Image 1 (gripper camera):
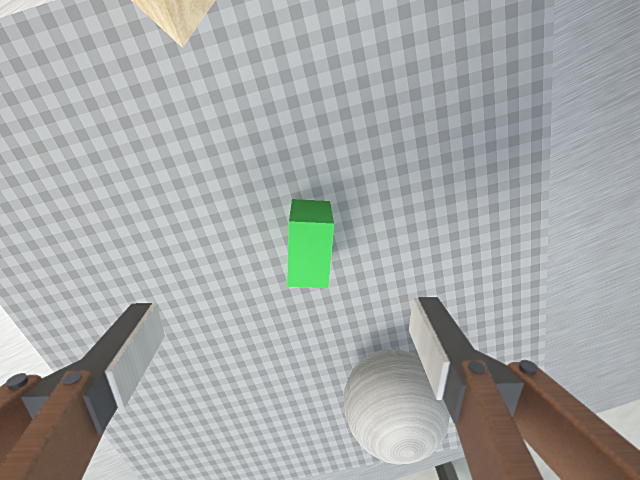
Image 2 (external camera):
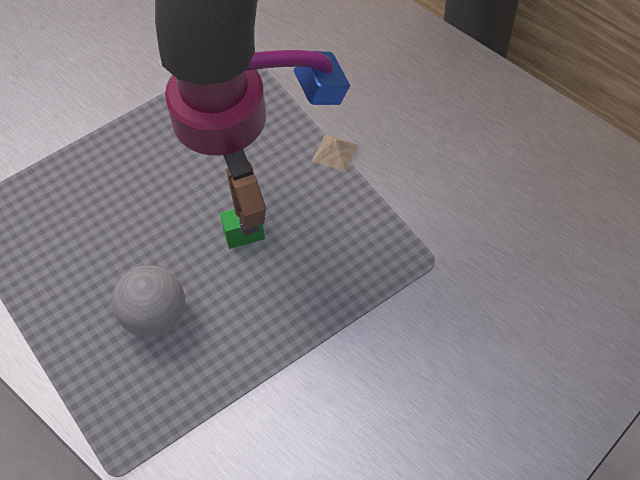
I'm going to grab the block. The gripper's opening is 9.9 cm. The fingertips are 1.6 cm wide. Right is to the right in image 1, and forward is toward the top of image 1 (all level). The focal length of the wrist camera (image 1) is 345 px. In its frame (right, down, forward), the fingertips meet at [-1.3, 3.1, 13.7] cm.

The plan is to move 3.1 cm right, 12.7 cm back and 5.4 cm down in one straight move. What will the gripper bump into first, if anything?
The ball
